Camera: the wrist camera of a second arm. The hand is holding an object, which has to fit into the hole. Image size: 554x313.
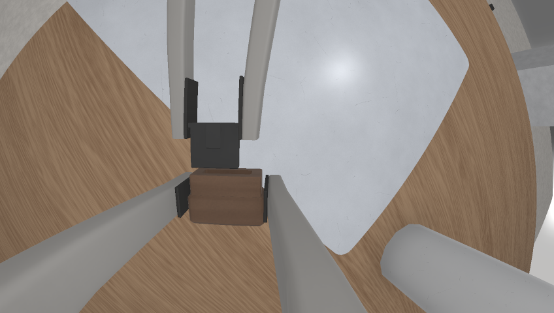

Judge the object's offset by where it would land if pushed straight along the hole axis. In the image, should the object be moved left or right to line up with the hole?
Right
